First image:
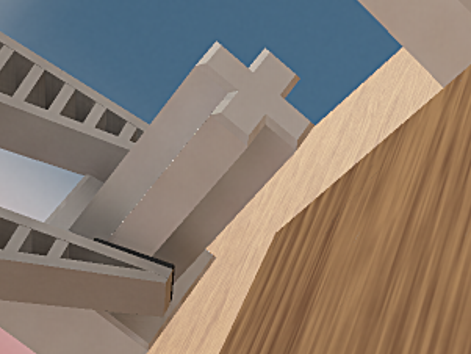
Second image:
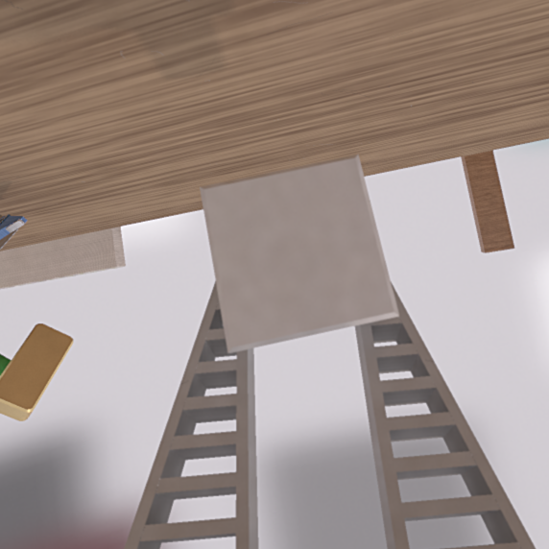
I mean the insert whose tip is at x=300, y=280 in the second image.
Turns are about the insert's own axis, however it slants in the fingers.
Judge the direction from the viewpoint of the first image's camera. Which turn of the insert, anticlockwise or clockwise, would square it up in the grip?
anticlockwise
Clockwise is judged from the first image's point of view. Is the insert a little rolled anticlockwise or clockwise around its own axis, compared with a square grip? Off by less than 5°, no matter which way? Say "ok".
clockwise
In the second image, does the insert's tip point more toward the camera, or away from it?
away
